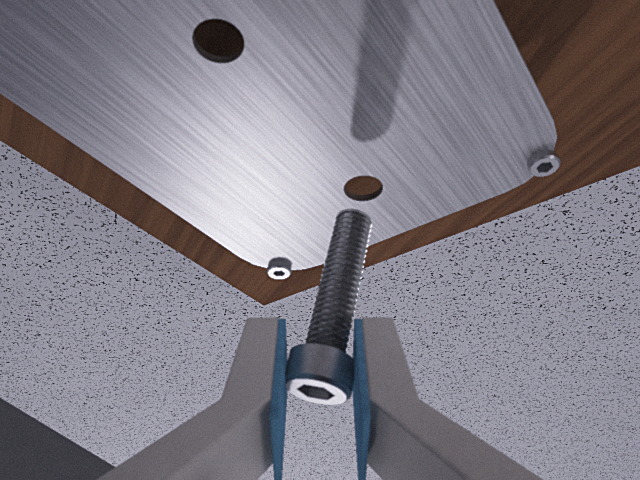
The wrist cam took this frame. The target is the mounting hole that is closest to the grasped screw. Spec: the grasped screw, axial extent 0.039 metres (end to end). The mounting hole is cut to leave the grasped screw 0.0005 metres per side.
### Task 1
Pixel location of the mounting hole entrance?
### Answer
(363, 188)
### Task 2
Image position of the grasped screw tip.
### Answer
(354, 219)
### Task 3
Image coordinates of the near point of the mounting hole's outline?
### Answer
(362, 175)
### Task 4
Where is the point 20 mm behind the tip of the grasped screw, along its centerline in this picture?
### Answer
(336, 300)
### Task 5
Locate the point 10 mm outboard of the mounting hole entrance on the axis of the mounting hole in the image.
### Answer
(365, 223)
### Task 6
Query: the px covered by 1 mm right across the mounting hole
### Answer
4.4
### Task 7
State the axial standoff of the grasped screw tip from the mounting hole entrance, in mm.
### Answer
12
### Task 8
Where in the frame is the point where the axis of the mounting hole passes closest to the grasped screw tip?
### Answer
(365, 229)
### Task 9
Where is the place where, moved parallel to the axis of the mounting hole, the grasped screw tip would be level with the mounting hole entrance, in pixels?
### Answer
(352, 178)
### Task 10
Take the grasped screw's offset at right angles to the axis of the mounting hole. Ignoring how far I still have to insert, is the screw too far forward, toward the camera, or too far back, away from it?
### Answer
It's too far forward.
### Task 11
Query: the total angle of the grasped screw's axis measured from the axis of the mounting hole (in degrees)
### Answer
12
